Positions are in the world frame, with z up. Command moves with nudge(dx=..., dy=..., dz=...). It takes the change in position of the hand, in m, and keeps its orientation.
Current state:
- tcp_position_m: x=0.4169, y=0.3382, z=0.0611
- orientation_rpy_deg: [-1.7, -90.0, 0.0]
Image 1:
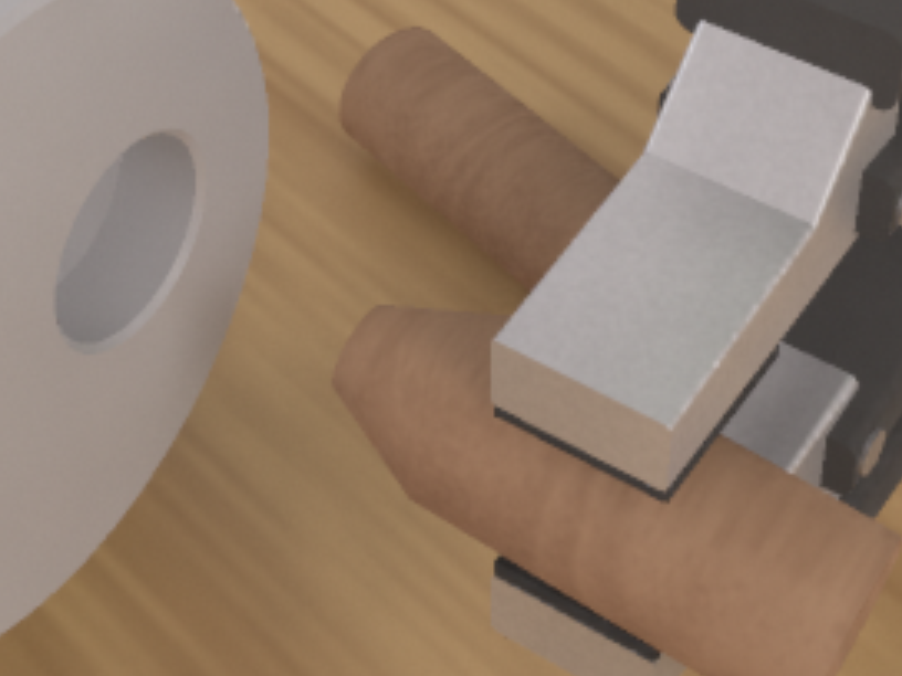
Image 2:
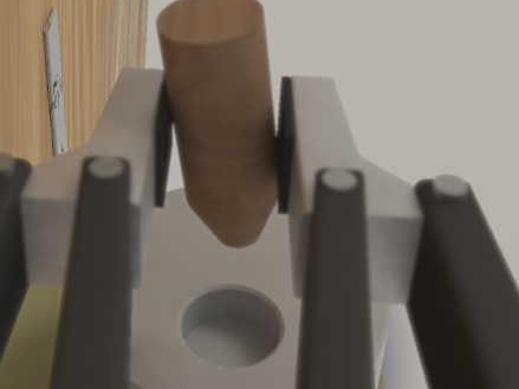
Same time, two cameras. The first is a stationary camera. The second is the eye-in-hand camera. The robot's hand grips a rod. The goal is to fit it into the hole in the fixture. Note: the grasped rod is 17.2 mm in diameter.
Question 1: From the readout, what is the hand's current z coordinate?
0.0611 m
